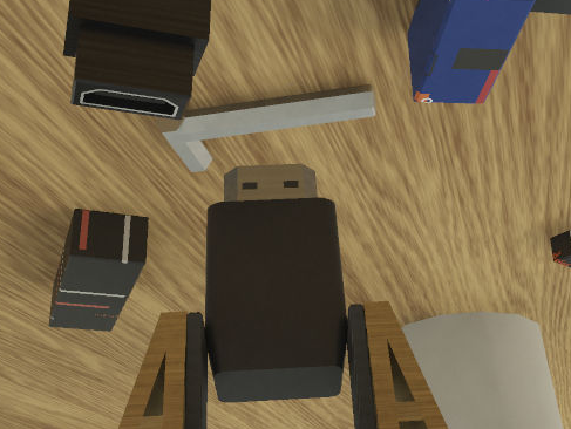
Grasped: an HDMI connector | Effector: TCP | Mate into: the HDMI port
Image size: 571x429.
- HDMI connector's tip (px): [269, 173]
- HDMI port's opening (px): [130, 102]
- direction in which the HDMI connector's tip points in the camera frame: [-0.07, -0.77, 0.63]
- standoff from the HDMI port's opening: 13 mm
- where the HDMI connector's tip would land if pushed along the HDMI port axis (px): [271, 98]
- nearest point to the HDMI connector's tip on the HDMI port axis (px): [123, 176]
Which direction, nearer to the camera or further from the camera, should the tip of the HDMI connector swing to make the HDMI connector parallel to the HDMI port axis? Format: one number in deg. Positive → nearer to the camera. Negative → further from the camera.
19
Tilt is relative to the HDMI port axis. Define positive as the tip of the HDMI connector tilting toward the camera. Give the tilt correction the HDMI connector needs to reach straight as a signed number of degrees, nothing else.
19
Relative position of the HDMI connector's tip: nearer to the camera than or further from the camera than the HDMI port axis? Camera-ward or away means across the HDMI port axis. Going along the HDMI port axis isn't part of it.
nearer
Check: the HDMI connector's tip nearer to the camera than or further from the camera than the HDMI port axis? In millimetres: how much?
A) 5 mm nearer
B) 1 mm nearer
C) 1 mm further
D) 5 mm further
A
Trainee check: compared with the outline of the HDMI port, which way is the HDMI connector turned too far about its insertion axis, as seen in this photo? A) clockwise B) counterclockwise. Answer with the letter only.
B
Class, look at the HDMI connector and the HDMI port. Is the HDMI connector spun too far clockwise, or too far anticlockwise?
anticlockwise
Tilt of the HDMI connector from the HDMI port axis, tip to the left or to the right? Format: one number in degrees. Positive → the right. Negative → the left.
-1
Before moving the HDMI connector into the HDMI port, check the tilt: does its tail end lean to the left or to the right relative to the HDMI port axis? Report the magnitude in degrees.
1° right
